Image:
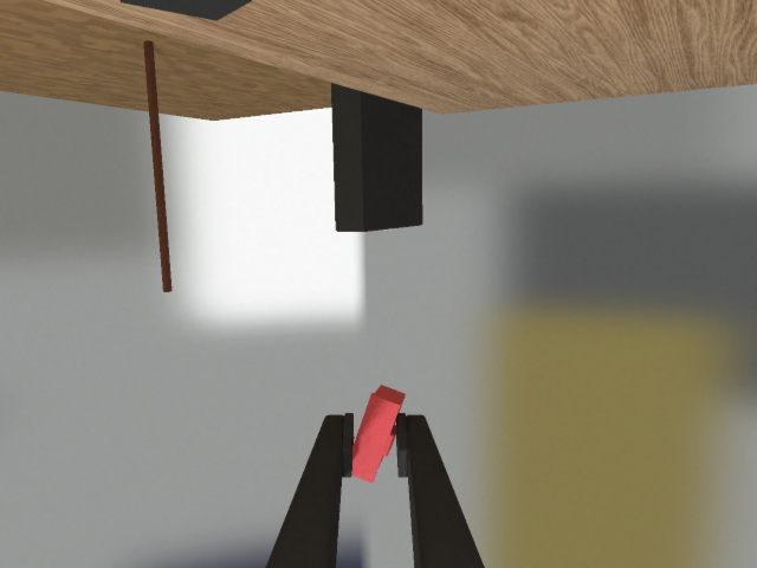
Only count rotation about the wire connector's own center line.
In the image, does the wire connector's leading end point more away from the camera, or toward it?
Away
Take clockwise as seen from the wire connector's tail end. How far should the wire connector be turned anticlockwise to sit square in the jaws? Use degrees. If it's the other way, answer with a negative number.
19
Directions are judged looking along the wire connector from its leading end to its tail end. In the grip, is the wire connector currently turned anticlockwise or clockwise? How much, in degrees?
19° anticlockwise
